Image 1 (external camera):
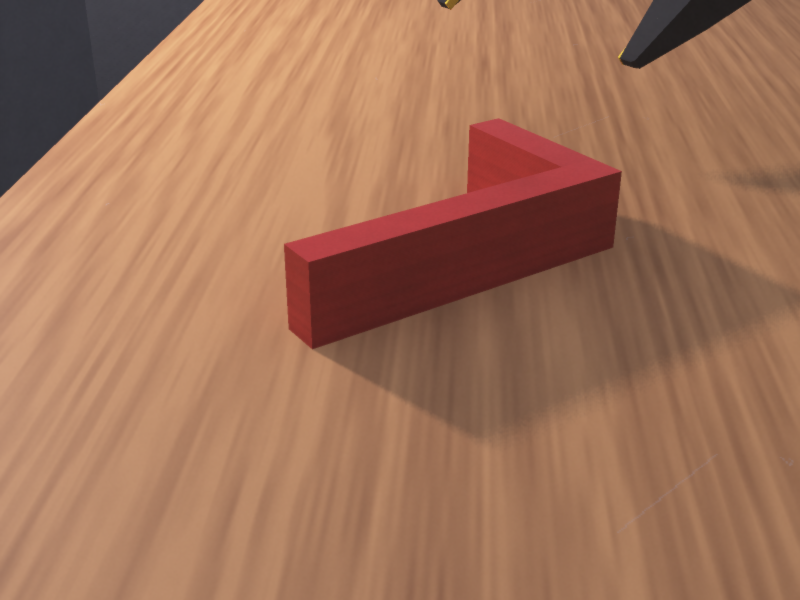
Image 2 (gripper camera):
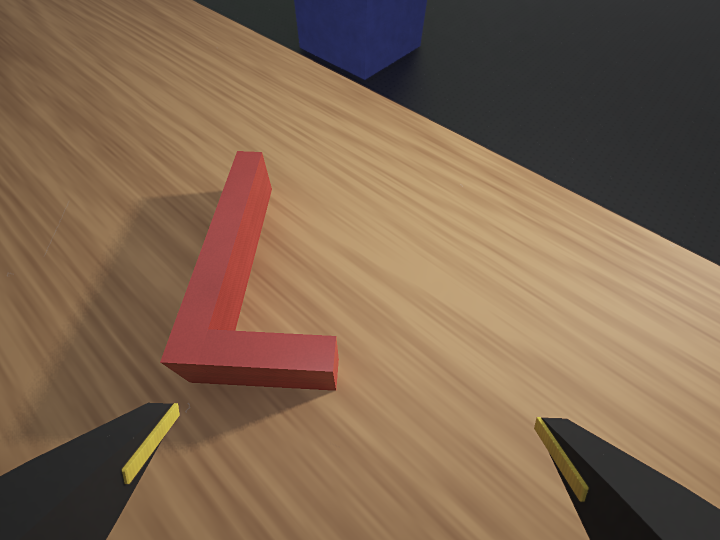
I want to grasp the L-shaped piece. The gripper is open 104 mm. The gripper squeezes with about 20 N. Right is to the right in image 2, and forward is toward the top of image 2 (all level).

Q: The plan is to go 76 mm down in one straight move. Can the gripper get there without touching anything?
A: No.
